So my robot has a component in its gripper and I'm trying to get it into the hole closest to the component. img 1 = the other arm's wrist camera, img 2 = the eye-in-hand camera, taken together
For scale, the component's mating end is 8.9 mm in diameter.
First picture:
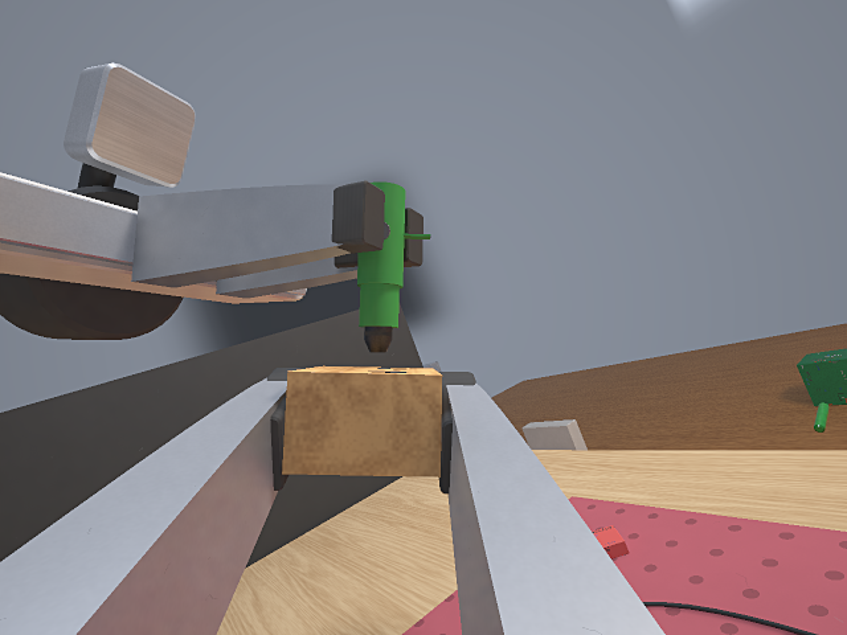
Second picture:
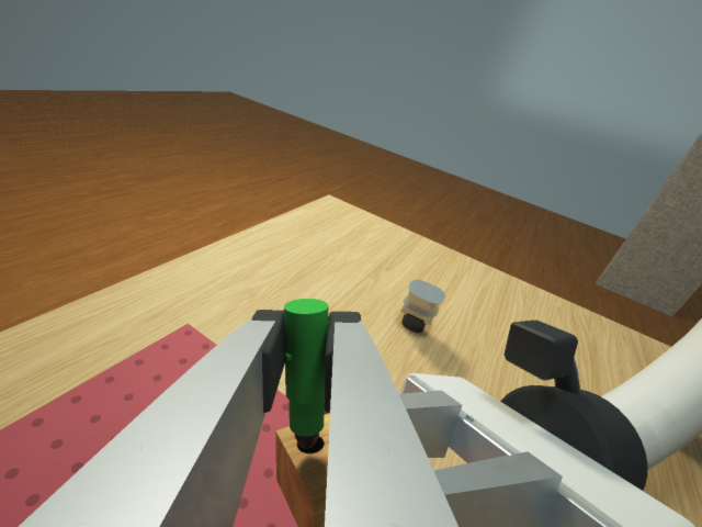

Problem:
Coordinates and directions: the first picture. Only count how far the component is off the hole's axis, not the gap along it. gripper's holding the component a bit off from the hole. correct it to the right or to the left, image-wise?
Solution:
to the right

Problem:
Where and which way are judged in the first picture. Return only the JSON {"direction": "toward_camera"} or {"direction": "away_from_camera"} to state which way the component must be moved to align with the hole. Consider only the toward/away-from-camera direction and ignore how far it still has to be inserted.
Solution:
{"direction": "toward_camera"}
